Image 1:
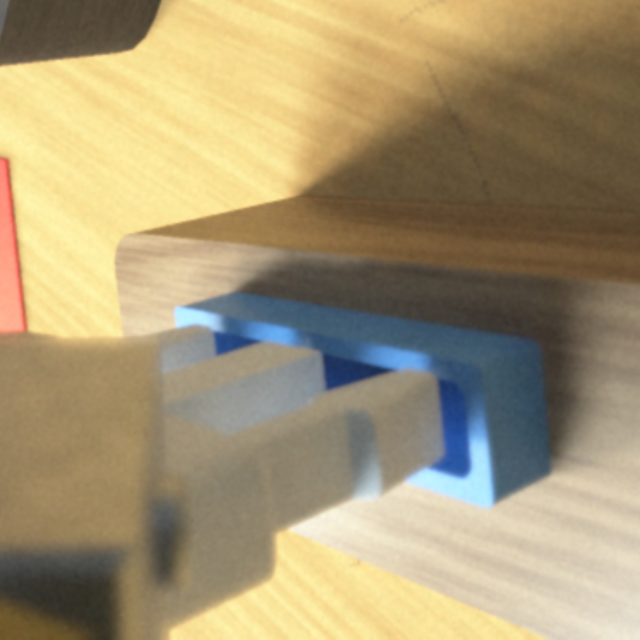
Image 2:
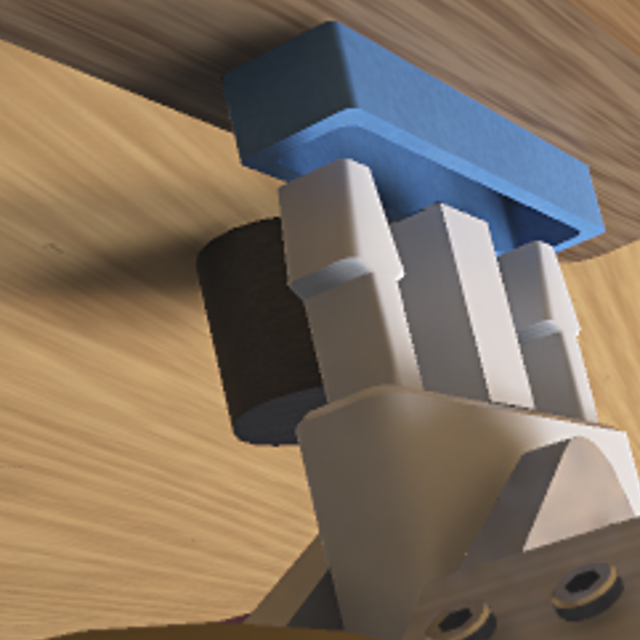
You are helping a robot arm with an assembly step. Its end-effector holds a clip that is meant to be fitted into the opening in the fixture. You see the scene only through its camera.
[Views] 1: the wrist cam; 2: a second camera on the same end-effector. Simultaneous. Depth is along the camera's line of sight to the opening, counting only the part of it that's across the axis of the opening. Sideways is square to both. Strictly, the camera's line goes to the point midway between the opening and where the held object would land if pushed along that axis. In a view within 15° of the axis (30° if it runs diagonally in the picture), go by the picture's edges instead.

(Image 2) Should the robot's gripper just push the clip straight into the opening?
Not yet. Shift the clip 2.1 mm right. Then guide it straight in.

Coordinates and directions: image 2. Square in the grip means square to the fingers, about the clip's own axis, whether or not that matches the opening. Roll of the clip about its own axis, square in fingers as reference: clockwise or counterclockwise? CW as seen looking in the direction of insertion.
counterclockwise
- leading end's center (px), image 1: [301, 382]
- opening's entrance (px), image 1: [308, 392]
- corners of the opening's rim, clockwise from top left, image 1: [185, 324], [463, 383], [473, 483], [195, 398]
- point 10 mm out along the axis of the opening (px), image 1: [225, 422]
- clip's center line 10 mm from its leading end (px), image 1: [216, 413]
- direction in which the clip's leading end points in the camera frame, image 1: [0.80, -0.16, 0.58]
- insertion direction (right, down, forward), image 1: [0.80, -0.16, 0.58]
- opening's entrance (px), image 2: [449, 202]
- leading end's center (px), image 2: [431, 222]
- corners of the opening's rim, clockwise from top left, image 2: [269, 161], [350, 121], [585, 233], [521, 260]
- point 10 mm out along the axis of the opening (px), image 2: [474, 299]
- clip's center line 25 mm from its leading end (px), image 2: [494, 472]
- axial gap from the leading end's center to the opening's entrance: 1.8 mm
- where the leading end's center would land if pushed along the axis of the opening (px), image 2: [427, 205]
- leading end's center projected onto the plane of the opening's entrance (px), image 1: [315, 377]
